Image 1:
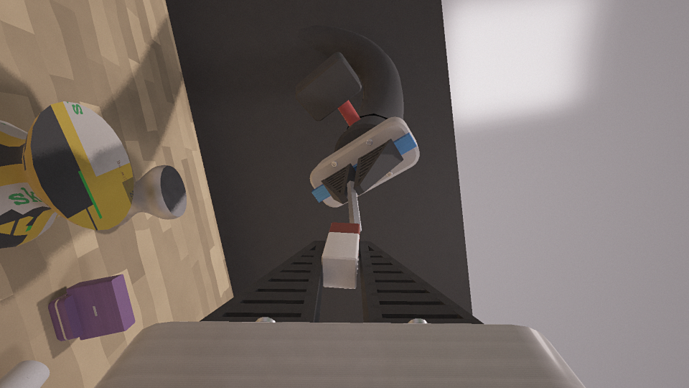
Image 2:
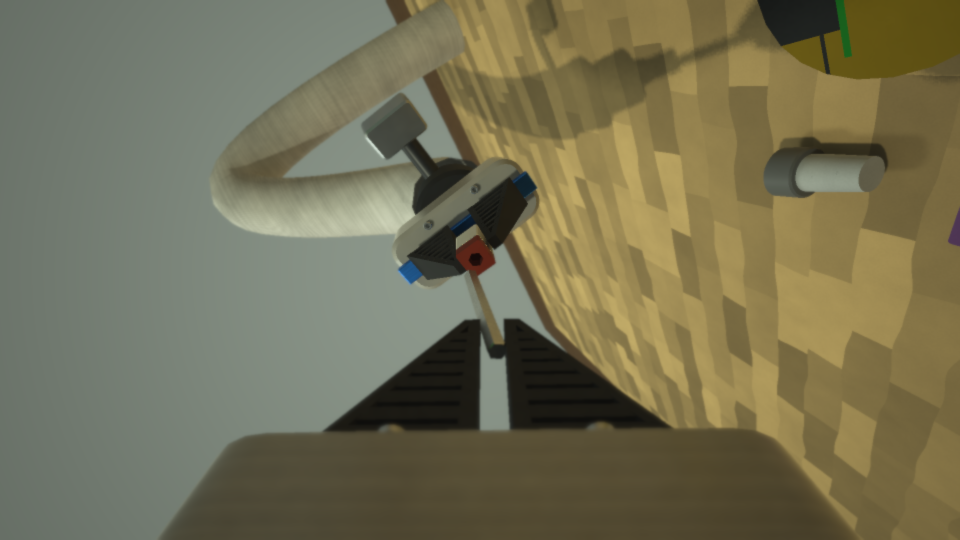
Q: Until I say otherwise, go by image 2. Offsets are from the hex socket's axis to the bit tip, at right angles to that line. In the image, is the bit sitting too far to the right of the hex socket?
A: No
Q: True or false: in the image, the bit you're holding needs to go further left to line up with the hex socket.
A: False
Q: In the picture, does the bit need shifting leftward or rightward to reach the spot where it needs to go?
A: It needs shifting rightward.
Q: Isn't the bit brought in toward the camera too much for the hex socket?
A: No
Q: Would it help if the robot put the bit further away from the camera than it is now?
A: No
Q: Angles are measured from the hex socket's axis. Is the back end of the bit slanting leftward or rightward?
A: It slants rightward.
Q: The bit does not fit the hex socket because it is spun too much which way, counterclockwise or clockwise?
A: clockwise
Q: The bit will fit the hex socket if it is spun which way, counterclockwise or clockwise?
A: counterclockwise
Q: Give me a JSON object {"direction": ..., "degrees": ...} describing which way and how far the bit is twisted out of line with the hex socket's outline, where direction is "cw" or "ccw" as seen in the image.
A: {"direction": "cw", "degrees": 14.6}
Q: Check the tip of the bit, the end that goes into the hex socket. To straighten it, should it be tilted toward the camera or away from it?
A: Toward the camera
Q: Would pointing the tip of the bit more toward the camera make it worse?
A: No
